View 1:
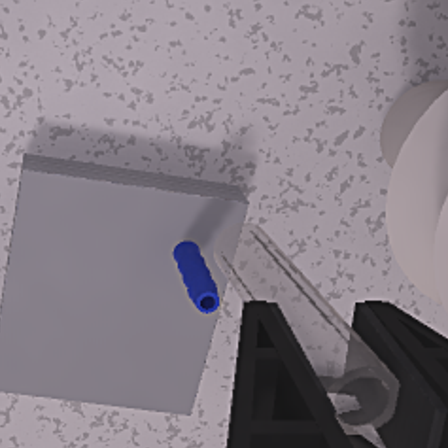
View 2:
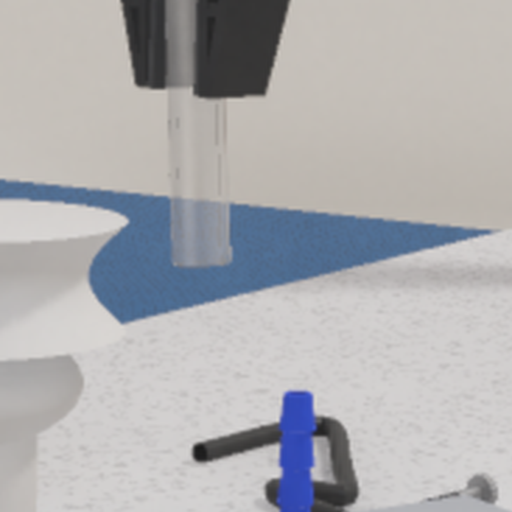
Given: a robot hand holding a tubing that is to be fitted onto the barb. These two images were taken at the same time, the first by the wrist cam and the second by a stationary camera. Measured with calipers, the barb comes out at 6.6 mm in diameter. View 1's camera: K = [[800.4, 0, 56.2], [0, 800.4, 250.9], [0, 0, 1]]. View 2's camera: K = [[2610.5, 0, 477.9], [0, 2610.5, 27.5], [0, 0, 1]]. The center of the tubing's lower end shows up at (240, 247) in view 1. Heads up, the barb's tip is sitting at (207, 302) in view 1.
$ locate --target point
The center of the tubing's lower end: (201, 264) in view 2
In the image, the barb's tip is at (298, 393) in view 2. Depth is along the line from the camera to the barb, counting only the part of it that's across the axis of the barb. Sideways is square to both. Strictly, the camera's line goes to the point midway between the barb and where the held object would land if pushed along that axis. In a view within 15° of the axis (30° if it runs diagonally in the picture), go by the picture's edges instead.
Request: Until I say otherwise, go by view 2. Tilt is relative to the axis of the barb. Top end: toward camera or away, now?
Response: away

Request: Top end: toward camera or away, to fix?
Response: toward

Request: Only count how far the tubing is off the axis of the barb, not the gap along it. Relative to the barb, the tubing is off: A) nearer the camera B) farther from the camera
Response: A

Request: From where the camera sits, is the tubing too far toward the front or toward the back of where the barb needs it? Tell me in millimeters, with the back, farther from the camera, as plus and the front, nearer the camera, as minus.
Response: -16.6 mm

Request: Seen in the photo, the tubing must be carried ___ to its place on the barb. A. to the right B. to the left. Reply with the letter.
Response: A

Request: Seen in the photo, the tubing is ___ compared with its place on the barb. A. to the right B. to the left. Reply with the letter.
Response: B

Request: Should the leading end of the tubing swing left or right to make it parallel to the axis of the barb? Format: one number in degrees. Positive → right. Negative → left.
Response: -3

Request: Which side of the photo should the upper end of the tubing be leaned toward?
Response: The right.
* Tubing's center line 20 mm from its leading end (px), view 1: (281, 299)
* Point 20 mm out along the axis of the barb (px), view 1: (227, 349)
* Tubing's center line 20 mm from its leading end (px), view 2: (198, 147)
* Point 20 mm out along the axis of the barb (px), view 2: (300, 282)
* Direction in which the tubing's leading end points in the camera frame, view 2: [0.03, 1.00, 0.01]
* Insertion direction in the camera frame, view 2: [-0.03, 1.00, 0.07]
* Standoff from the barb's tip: 25.7 mm
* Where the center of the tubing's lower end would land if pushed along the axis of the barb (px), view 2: (198, 411)
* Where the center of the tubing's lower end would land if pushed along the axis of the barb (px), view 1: (211, 198)
